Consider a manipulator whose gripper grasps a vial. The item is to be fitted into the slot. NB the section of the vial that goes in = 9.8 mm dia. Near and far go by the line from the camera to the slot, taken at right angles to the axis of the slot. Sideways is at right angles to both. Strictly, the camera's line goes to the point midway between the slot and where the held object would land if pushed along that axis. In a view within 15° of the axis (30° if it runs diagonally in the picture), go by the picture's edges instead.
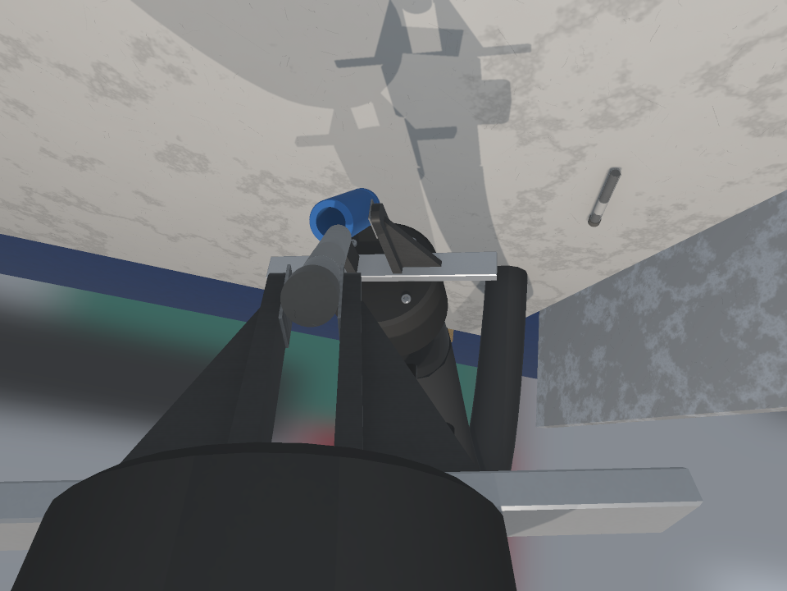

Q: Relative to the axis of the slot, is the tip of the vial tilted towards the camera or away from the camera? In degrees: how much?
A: away, 15°
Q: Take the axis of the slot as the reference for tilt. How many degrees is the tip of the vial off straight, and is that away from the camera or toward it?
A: 15°, away from the camera
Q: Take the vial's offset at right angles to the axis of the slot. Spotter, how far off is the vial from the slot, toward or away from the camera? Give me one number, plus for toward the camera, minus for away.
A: +3.1 mm
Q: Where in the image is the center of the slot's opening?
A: (330, 222)
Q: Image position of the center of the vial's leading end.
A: (338, 237)
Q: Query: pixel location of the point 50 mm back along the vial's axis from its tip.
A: (326, 263)
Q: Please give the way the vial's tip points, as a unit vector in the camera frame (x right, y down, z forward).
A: [-0.04, -0.26, 0.96]
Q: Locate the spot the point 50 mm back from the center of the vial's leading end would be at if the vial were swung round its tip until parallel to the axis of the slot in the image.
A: (280, 271)
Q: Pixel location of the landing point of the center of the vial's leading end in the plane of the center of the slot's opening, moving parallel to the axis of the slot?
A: (344, 233)
